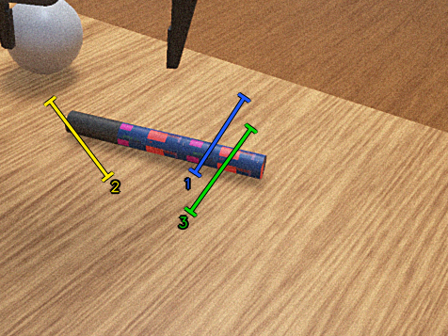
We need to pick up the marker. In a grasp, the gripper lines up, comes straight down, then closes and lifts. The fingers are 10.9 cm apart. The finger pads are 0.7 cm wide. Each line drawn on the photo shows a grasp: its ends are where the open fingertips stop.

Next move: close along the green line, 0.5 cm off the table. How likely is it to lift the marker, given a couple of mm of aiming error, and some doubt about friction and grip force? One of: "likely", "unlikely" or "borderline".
likely
